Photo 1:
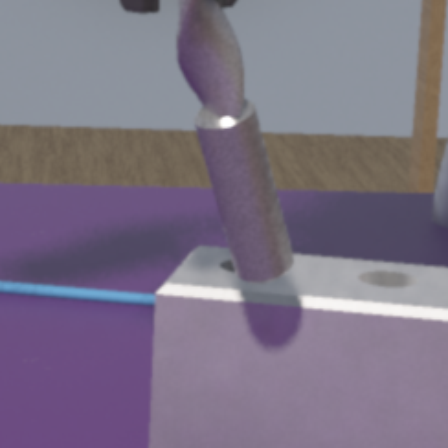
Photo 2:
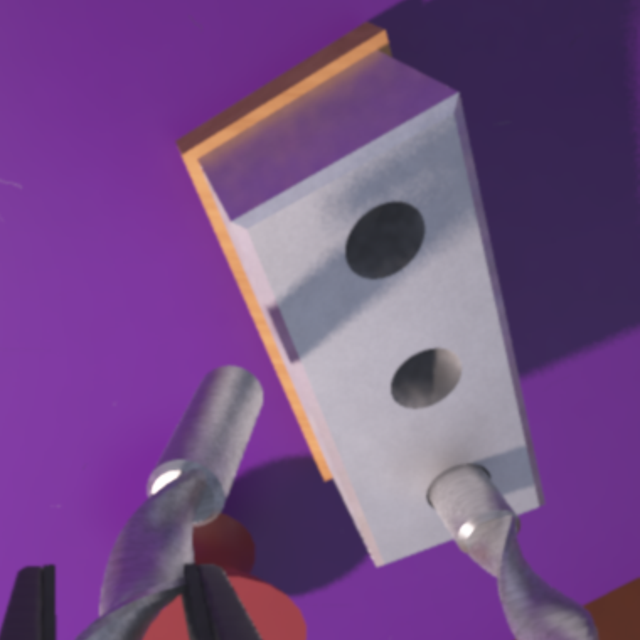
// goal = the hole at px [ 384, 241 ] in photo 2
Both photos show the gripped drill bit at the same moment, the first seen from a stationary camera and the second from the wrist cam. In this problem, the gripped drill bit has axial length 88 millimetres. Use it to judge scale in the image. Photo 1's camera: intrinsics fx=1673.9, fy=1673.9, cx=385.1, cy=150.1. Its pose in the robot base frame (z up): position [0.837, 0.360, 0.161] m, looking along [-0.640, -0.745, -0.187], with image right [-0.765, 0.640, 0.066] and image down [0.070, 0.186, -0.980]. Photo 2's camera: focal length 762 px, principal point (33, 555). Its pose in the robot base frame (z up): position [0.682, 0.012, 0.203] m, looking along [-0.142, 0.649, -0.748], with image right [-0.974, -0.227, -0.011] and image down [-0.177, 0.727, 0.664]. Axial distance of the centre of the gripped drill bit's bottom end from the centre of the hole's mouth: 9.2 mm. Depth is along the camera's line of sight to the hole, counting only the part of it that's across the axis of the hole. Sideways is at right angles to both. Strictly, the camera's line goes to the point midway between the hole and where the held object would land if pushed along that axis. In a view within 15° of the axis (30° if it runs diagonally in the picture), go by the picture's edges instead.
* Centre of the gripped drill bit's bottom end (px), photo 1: (266, 270)
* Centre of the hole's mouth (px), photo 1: (249, 266)
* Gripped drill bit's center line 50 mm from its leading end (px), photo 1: (211, 63)
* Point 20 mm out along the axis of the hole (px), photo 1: (254, 184)
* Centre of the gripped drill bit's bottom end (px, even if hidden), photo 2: (230, 393)
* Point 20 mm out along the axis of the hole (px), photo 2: (424, 284)
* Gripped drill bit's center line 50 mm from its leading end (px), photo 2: (167, 533)
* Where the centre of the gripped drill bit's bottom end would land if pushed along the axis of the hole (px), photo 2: (223, 371)
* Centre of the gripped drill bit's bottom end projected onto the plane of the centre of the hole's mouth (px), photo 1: (263, 311)
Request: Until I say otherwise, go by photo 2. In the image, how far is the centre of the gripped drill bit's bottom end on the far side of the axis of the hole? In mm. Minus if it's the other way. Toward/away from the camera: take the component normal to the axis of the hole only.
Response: 5.0
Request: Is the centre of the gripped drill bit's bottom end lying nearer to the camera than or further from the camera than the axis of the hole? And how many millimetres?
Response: Further, 5.0 mm
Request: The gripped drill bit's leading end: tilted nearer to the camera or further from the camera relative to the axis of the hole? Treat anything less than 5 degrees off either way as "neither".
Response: Further
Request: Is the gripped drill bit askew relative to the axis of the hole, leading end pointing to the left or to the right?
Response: Right
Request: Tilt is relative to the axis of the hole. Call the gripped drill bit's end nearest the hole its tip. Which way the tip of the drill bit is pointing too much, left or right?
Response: It points too much to the right.
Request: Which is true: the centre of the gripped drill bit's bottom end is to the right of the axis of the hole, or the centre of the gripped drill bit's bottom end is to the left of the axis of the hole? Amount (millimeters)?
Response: Left, 36.8 mm
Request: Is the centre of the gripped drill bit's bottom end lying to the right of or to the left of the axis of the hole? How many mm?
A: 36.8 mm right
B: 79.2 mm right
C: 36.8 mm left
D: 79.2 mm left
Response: C
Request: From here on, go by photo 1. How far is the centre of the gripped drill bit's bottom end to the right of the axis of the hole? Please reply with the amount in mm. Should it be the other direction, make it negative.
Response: 3.8
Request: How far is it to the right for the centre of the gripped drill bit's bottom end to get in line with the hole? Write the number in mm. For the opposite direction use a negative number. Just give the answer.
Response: -3.8
